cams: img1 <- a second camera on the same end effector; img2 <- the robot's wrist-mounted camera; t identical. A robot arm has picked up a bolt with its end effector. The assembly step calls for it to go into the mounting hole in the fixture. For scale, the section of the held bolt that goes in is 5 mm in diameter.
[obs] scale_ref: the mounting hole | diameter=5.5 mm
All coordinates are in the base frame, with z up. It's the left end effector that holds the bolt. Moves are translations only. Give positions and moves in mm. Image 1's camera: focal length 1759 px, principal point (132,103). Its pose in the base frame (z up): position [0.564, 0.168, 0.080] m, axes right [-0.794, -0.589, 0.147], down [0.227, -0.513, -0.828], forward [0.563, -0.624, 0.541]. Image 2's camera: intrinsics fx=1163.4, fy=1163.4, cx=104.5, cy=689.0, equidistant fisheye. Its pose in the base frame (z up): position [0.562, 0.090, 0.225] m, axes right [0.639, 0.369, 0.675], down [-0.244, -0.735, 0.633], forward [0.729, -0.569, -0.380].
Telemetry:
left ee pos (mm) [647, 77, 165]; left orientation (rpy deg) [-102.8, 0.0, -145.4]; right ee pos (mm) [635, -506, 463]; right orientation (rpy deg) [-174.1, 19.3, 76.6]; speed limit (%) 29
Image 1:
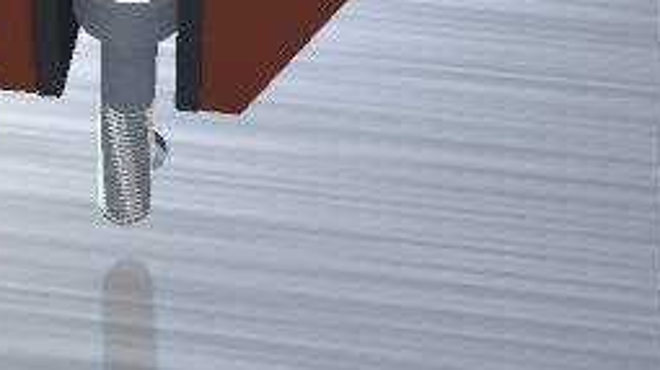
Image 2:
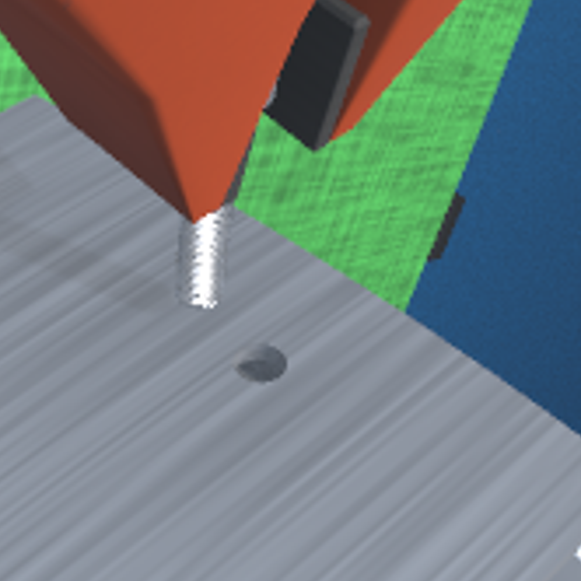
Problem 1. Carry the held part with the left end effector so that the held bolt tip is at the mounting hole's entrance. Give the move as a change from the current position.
[2, -3, 9]
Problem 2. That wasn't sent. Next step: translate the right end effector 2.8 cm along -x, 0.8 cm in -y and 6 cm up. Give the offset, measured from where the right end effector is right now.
[-28, -8, 60]
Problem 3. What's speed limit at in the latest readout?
29%
